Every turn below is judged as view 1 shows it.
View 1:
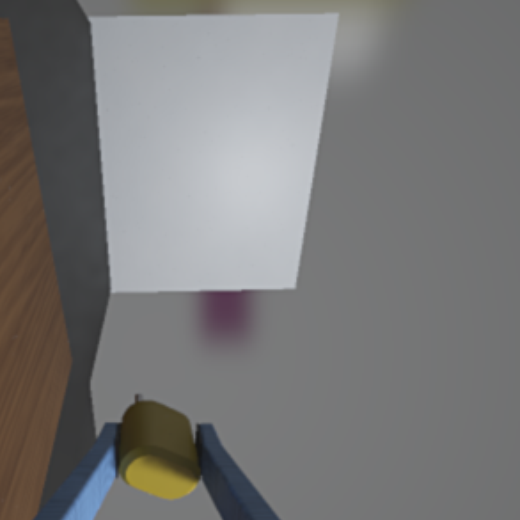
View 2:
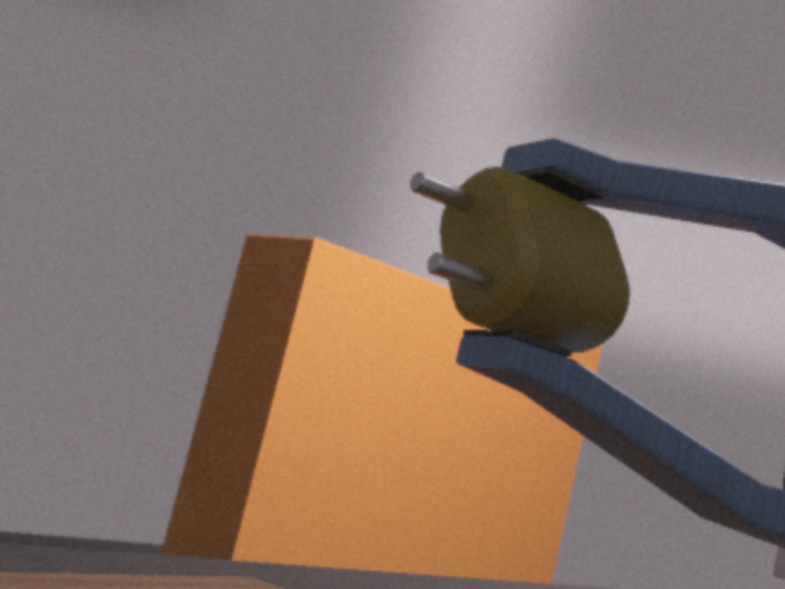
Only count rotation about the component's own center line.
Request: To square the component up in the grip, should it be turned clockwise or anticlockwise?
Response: Anticlockwise
